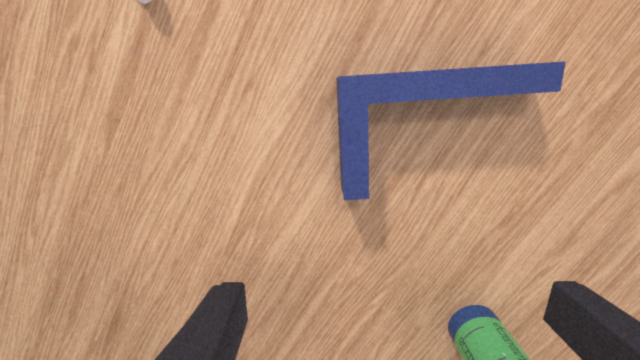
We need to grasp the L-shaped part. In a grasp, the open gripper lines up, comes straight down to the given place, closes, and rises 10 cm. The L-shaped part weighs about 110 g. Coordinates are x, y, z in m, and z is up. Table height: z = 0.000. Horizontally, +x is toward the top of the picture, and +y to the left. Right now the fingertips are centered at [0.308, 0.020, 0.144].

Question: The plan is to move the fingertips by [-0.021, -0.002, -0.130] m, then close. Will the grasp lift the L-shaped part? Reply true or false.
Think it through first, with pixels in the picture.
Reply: Open fingertips: [292, 206] and [418, 206]
Their height above the table: 0.013 m
Way in: clear.
Between the pads: nothing. They close 0.006 m to the side of it.
Answer: false
